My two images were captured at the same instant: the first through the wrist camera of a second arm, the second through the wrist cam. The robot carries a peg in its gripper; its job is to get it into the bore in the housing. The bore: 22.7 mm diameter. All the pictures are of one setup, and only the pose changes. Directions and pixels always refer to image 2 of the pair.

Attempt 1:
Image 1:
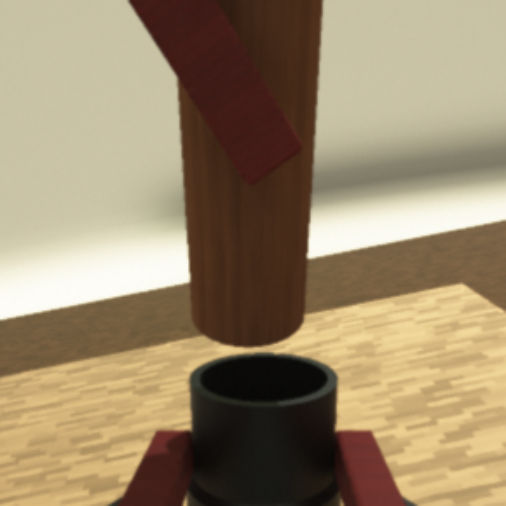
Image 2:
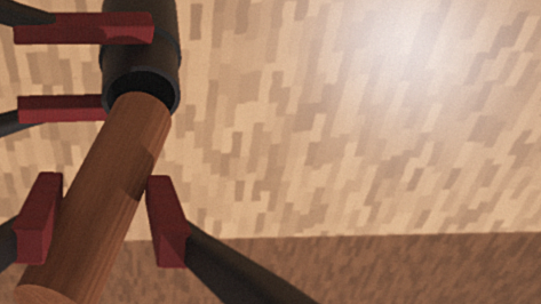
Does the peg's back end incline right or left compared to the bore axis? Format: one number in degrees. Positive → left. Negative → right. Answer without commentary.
18
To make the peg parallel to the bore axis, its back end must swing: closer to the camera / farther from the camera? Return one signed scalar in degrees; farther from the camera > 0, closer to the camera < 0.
2
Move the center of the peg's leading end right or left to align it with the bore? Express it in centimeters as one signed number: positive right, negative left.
-0.02
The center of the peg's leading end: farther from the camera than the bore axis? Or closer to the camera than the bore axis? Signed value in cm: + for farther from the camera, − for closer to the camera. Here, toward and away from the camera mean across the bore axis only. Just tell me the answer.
-0.26
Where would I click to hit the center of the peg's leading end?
x=141, y=117

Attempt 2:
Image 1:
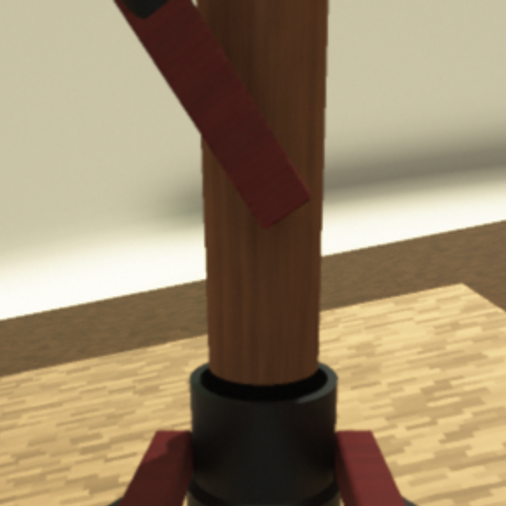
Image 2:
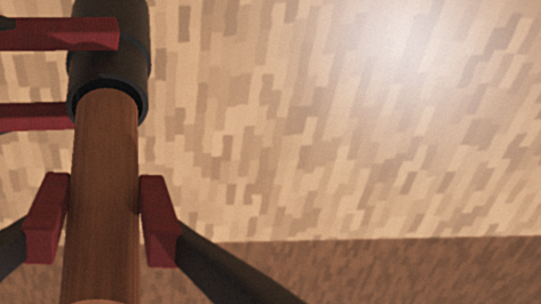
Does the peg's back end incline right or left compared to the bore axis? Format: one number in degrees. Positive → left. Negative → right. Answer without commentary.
0
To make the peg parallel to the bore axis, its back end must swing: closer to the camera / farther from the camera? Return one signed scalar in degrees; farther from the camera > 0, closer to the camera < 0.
0
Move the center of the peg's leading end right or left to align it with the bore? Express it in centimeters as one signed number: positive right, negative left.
0.00
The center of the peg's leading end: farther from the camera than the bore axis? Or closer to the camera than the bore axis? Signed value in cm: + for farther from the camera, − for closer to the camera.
0.00
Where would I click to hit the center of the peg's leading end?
x=106, y=112
